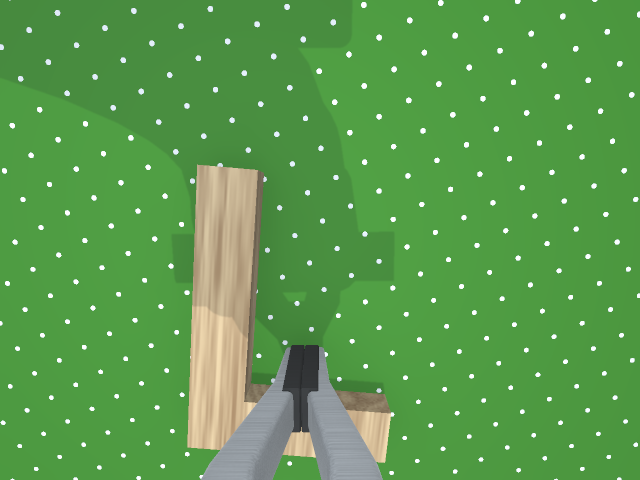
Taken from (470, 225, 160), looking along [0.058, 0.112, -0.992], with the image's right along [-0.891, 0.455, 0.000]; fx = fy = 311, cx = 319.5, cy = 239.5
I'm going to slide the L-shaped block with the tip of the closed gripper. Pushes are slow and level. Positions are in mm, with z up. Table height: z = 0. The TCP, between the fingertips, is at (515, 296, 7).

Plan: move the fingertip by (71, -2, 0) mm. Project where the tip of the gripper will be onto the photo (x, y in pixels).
(186, 415)

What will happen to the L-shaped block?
It slides, and turns clockwise by about 25° (seen from above).
